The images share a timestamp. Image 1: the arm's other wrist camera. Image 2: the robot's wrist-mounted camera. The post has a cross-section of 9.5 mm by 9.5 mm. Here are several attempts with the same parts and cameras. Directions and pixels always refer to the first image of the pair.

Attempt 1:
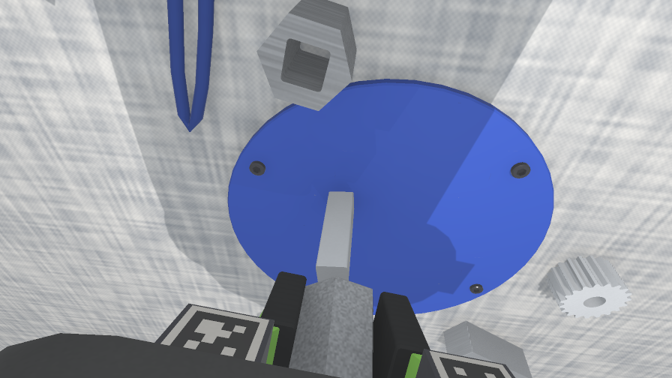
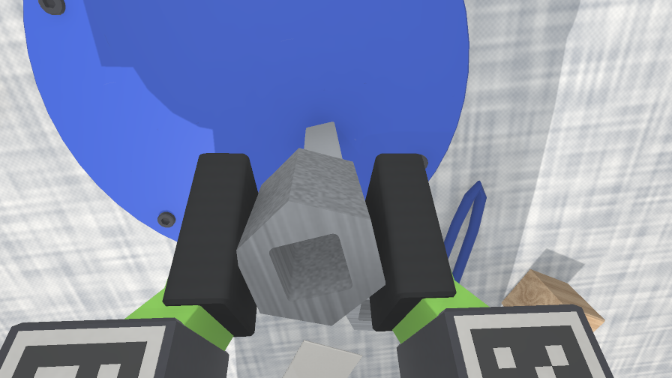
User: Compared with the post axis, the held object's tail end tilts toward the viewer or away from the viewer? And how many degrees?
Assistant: 2 deg away

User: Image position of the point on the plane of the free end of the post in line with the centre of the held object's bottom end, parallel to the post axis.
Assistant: [341, 277]

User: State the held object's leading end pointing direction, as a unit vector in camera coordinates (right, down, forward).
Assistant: [0.09, -0.66, 0.74]

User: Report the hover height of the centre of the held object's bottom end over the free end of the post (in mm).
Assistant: 7.0

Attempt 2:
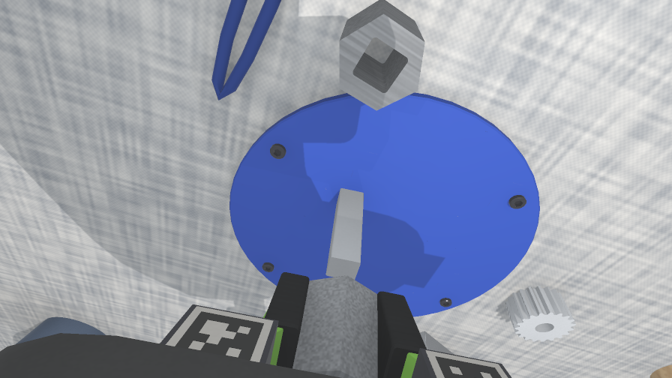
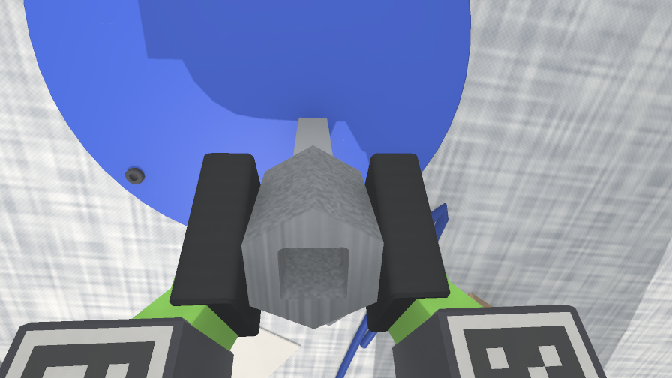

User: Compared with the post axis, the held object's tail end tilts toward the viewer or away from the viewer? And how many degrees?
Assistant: 0 deg

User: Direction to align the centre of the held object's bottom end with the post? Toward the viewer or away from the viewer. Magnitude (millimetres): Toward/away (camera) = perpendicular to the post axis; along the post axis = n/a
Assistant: 0.0 mm

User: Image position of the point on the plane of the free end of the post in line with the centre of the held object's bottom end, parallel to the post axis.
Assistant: [342, 269]

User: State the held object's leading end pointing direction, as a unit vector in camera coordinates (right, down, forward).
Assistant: [0.10, -0.61, 0.79]

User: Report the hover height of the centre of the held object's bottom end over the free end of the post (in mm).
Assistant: 10.2

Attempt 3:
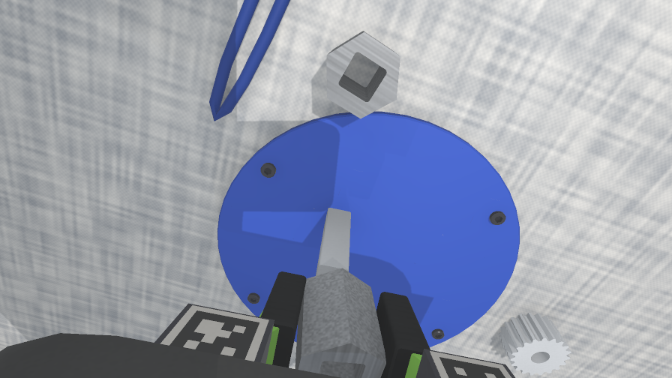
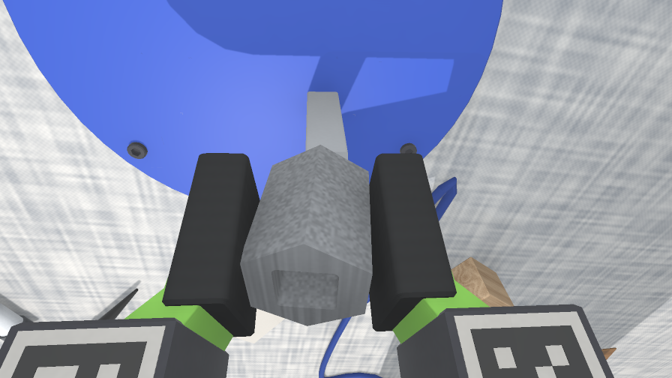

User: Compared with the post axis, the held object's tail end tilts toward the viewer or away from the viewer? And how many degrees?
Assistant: 1 deg toward

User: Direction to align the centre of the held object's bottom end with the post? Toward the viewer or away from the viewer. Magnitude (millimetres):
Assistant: 0.3 mm toward

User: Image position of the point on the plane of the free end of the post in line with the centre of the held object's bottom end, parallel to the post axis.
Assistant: [335, 279]

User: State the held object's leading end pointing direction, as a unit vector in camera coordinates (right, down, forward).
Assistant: [-0.06, -0.44, 0.90]

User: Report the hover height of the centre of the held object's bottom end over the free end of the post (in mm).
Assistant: 7.2
